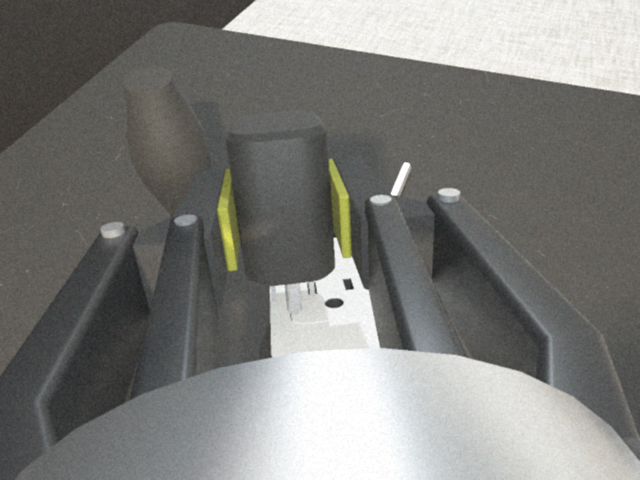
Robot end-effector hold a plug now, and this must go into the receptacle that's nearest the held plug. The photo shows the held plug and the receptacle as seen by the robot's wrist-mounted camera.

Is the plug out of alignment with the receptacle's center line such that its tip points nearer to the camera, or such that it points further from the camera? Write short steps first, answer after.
If it were straight, the plug would be seen about 58° from end-on
It's seen about 60° from end-on
Its rear end leans 60 - 58 = 2° further from the camera, so its tip points nearer to the camera
=> nearer
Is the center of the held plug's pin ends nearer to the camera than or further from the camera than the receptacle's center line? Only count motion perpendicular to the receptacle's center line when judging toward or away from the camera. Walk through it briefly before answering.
Tip at (294, 301), receptacle at (332, 293)
Gap along the axis ≈ 1.3 mm
Pushed straight in, it lands at (294, 305)
Its miss has a component of 8.1 px nearer to the camera
Scale that way ≈ 1.6 px/mm
Offset = 8.1 / 1.6 = 5.1 mm
=> nearer
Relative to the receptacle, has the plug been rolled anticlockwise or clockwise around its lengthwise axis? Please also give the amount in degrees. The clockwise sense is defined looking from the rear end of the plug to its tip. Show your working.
Across its tip, its midline runs from (272, 304) to (315, 299)
Matched to the receptacle, that would run from (272, 304) to (315, 299)
So it's rolled about 0°
=> 0°
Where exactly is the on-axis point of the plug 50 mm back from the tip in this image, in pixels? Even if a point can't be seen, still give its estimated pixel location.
(278, 150)
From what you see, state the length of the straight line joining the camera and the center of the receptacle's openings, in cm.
16.6 cm
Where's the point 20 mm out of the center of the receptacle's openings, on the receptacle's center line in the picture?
(328, 240)
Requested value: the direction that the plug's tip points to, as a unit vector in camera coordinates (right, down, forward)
[0.07, 0.92, 0.39]
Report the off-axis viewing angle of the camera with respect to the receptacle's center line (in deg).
59°
